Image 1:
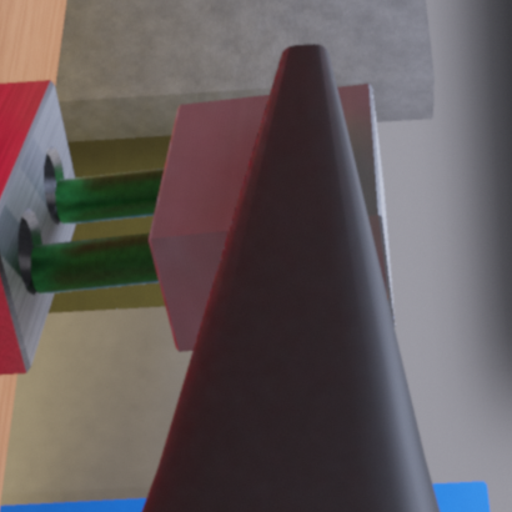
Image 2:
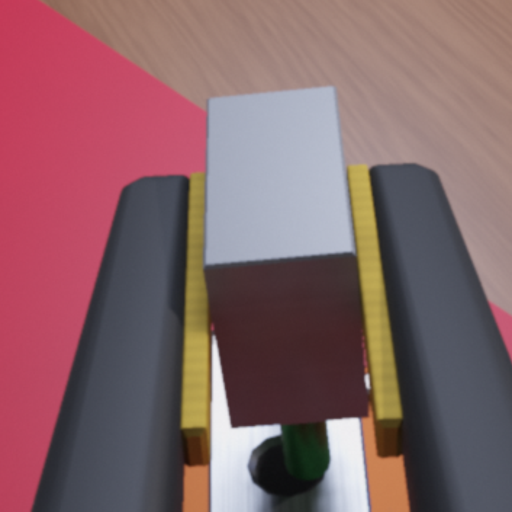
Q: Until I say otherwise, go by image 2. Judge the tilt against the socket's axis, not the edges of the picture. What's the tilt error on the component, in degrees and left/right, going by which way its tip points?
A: 3° right

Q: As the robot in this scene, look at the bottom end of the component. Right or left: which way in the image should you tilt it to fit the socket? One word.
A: left

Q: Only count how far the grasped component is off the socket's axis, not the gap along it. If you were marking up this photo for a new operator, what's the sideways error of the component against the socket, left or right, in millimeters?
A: Right, 2.2 mm

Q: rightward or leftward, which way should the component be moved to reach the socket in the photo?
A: leftward

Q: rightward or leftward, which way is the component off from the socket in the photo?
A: rightward
